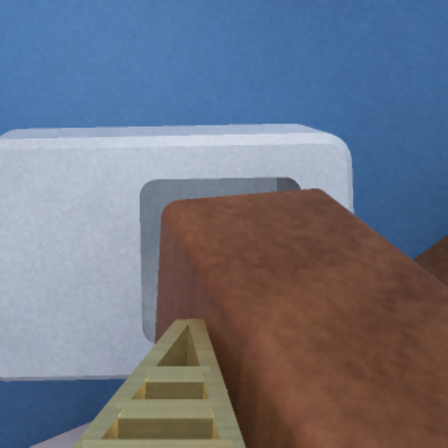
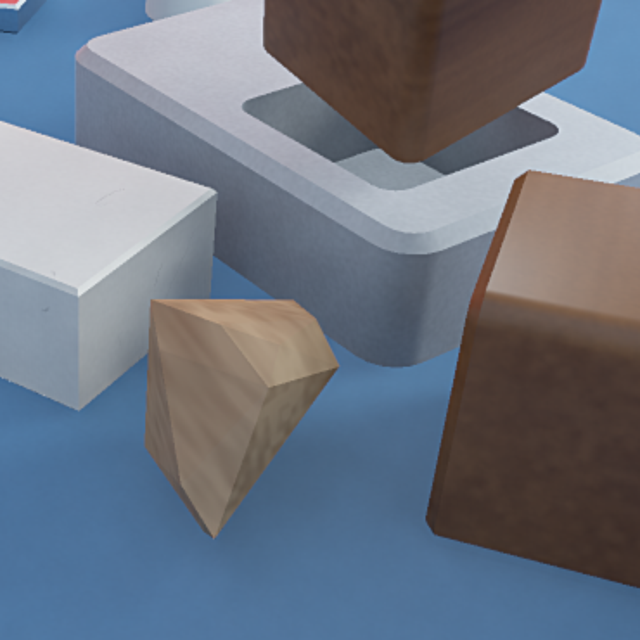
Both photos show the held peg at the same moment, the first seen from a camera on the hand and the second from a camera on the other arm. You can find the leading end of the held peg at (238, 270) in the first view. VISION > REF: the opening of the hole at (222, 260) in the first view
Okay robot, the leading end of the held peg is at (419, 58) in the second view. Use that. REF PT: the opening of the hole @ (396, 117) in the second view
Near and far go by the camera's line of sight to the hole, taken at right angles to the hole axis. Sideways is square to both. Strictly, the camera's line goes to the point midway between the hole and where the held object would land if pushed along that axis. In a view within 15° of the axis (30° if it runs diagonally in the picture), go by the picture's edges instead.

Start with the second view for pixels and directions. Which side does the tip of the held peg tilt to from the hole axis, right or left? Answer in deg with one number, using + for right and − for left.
1
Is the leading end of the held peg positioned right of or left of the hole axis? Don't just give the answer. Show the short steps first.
Tip at (419, 58), hole at (396, 117)
Gap along the axis ≈ 8.4 mm
Pushed straight in, it lands at (410, 117)
Its miss has a component of 13.3 px right
Scale that way ≈ 7.63 px/mm
Offset = 13.3 / 7.63 = 1.7 mm
So: right
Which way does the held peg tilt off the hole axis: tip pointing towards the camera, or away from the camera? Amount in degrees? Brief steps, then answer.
If it were straight, the held peg would be seen about 67° from end-on
It's seen about 49° from end-on
Its tail end leans 67 - 49 = 18° towards the camera, so its tip points away from the camera
So: 18 deg away
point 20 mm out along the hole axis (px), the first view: (250, 310)
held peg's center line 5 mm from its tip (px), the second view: (423, 28)
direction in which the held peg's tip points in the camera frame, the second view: [0.13, 0.57, 0.81]
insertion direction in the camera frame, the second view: [0.03, 0.79, 0.61]
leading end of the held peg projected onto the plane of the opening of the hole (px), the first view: (227, 252)
